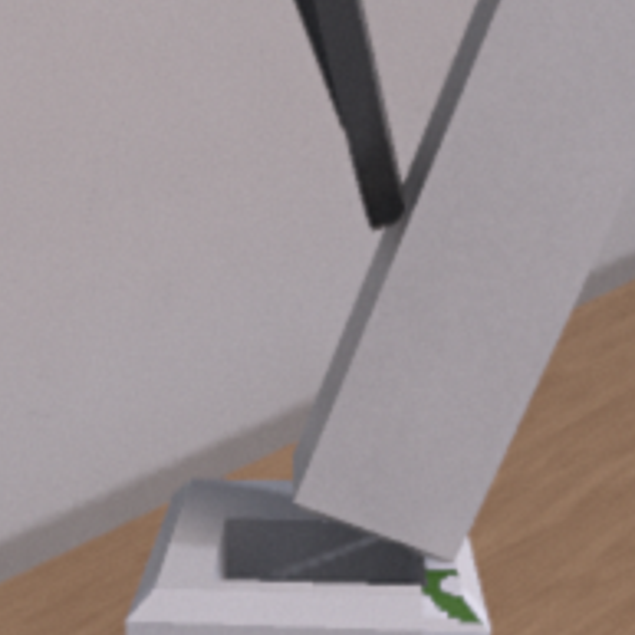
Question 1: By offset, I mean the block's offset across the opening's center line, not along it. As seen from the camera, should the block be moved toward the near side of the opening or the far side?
near

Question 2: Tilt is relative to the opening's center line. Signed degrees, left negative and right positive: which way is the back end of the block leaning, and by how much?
+20°

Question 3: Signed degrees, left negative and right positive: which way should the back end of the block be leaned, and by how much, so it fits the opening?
-20°

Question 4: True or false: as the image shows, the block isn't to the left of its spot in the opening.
True

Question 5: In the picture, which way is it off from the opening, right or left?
right

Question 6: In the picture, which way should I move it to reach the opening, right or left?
left
